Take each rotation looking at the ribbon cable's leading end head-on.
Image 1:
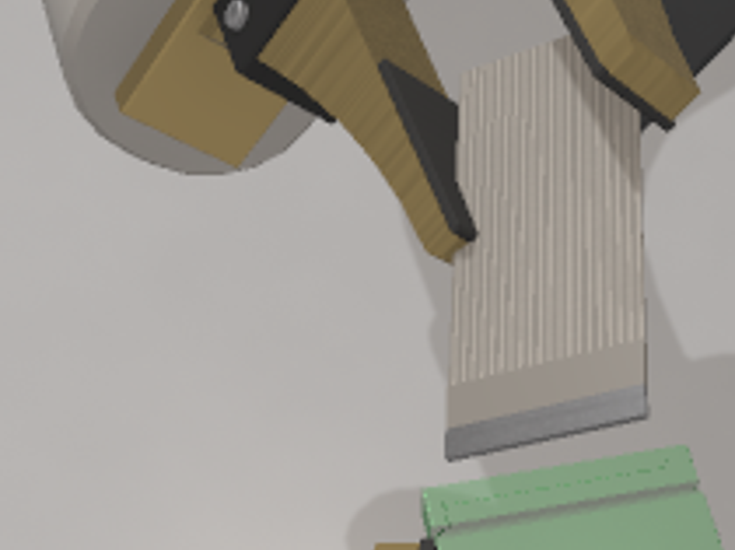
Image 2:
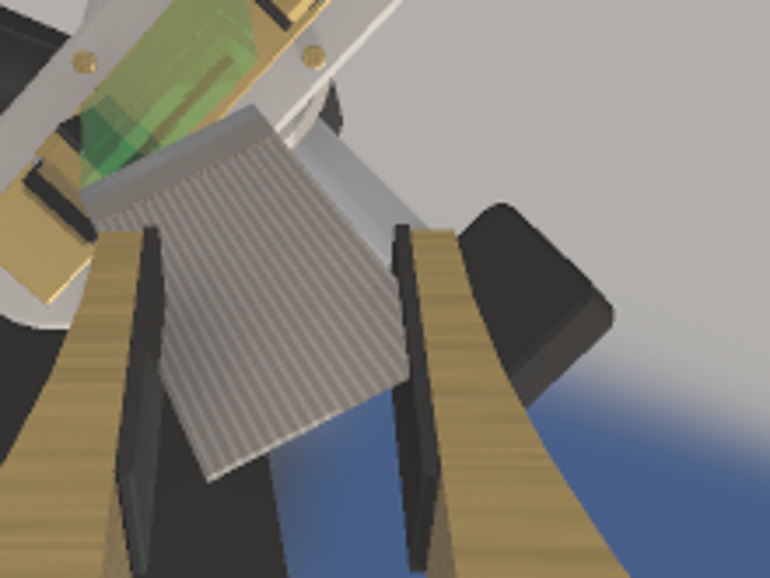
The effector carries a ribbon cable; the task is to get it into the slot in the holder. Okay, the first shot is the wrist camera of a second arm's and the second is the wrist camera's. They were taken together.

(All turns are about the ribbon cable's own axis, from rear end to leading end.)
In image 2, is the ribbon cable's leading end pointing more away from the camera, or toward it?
Away

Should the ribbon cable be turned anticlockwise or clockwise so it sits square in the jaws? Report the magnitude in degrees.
Anticlockwise, 19.8 degrees
